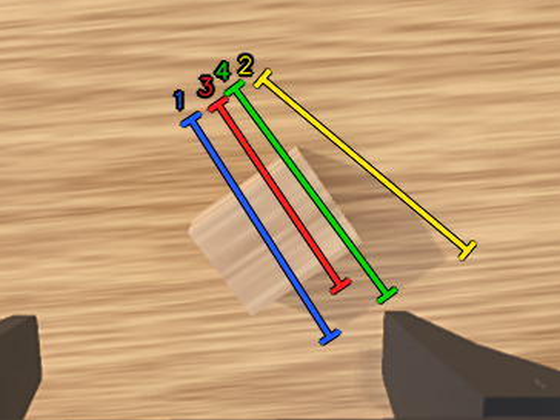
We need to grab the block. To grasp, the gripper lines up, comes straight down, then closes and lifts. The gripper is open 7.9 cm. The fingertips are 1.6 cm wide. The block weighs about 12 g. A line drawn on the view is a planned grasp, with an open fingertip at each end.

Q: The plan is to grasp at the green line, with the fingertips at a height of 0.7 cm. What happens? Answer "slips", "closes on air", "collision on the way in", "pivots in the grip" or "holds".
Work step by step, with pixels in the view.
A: Open fingertips: (234, 88) and (387, 295)
Way in: clear.
The fingers overlap it by 1.0 cm from their tips.
Width at the pads: 3.0 cm
Once gripped, the pads press on it head-on.
Weight: about 12 g
Center of mass: (274, 229), 1.5 cm horizontally from the middle of where it's gripped
The pads can hold that.
Answer: holds
